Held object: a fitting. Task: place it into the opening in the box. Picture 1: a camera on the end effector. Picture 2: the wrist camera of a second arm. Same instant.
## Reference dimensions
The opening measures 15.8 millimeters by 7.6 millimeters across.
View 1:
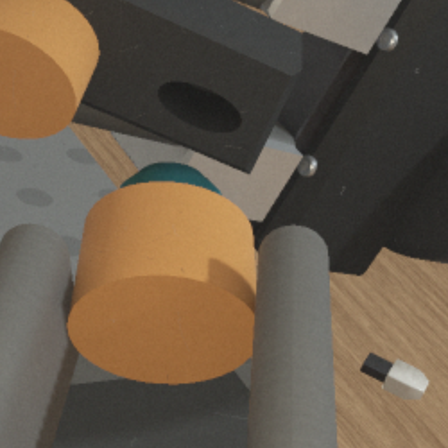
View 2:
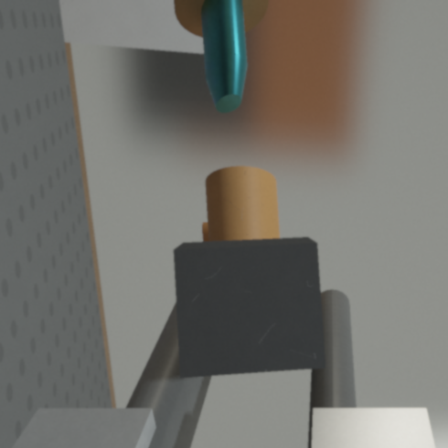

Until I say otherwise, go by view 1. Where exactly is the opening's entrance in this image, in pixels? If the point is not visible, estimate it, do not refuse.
(200, 107)
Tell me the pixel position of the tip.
(172, 174)
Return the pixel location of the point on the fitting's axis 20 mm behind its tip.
(168, 244)
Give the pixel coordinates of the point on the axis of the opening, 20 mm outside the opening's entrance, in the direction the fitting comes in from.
(190, 155)
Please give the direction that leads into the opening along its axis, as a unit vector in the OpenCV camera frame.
[0.01, -0.56, 0.83]
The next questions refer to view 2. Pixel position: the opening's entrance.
(237, 254)
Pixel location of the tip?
(228, 104)
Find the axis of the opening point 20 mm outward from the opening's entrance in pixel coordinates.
(230, 145)
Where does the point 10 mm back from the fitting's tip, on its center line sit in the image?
(224, 49)
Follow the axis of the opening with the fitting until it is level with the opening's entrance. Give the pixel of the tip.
(237, 256)
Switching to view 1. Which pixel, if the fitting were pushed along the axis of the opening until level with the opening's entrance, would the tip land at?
(187, 103)
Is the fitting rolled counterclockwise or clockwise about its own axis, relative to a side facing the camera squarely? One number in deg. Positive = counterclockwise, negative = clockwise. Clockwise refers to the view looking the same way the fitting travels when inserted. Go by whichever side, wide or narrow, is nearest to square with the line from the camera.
-2
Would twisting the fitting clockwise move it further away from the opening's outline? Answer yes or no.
No
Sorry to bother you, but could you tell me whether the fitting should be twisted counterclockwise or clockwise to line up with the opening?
Clockwise
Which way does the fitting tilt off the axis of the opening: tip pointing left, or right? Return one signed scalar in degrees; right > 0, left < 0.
-5
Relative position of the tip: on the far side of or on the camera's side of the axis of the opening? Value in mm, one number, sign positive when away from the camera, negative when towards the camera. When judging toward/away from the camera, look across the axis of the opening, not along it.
-0.3
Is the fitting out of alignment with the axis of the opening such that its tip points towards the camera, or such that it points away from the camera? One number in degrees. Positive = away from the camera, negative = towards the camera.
-1
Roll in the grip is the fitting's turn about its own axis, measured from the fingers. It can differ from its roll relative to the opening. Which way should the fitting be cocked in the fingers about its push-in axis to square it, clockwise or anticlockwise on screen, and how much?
anticlockwise, 8°
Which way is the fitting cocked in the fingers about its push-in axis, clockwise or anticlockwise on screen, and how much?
clockwise, 8°
